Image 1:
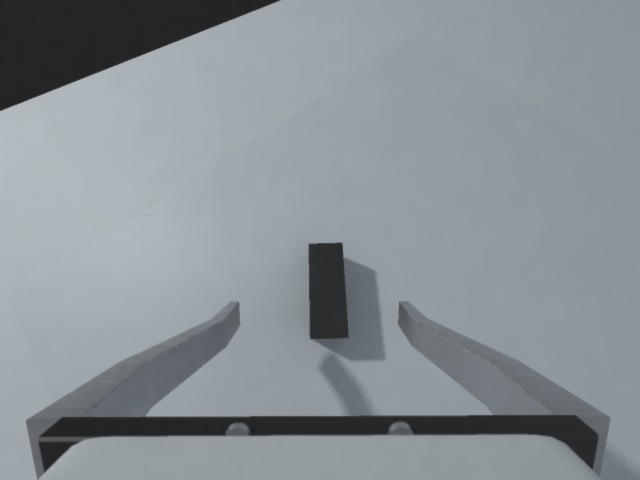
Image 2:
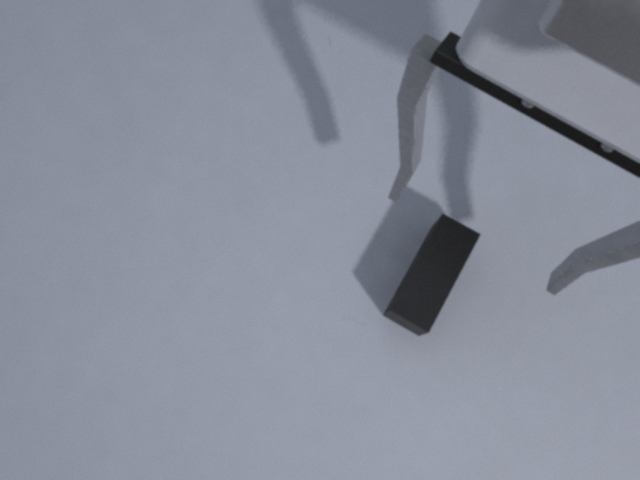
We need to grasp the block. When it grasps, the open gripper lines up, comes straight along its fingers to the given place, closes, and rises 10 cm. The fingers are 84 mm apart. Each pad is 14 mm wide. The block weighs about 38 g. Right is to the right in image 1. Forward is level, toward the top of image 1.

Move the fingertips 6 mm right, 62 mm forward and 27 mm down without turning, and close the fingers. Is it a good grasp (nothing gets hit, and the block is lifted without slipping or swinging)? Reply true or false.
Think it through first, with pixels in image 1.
Open fingertips: (268, 227) and (385, 227)
Their height above the table: 26 mm
Way in: clear.
Between the pads: nothing. They close 3 mm to the side of it.
Answer: false
